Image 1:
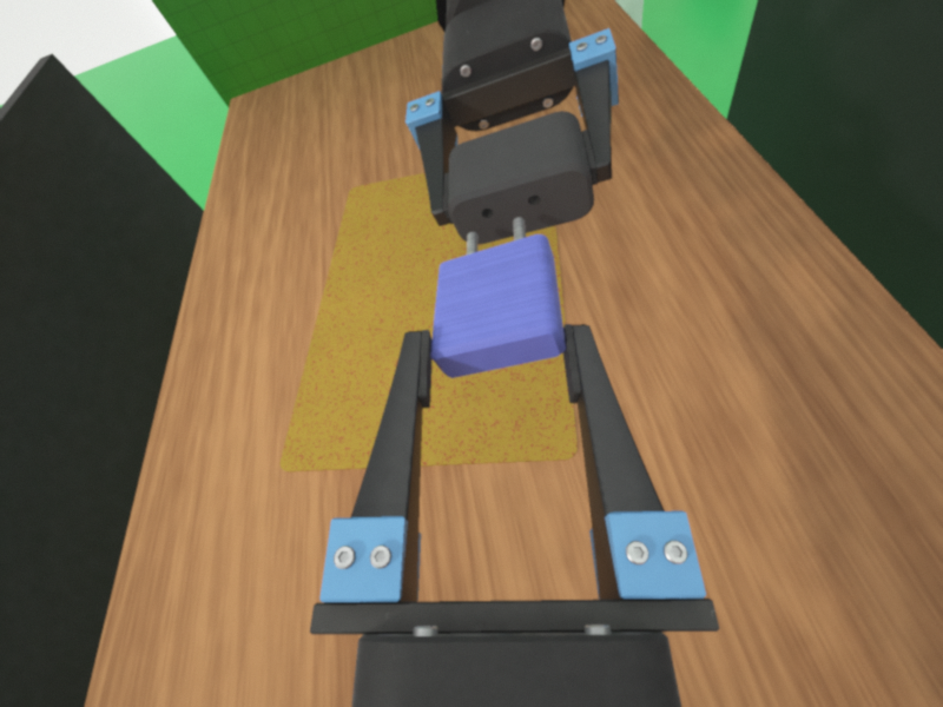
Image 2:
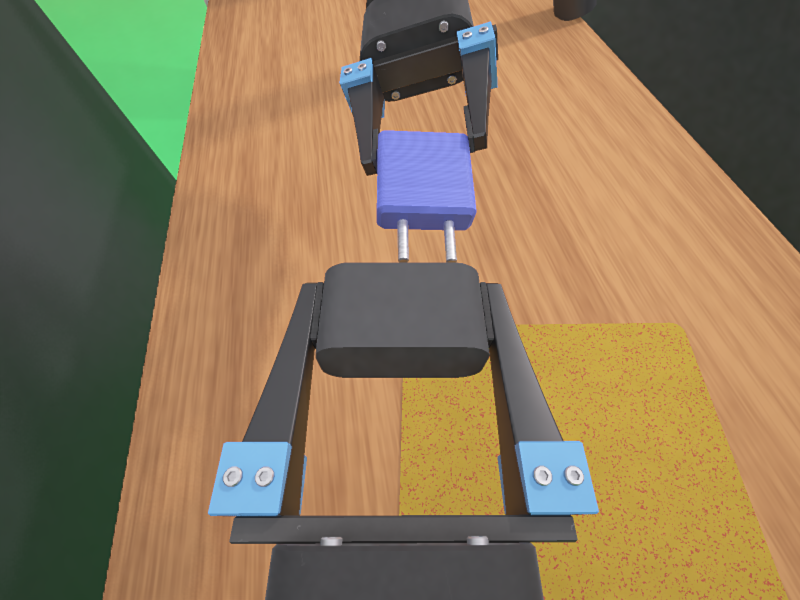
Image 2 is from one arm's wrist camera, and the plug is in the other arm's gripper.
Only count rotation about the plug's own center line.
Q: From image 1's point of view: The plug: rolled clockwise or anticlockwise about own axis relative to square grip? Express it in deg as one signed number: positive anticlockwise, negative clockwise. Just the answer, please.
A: 18.6
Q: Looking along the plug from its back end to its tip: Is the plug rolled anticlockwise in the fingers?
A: yes
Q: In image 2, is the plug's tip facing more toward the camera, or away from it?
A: toward
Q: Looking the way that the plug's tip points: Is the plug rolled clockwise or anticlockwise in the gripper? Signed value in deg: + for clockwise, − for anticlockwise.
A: -18.6
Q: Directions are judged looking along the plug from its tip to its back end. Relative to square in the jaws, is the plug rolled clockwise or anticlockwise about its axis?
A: clockwise
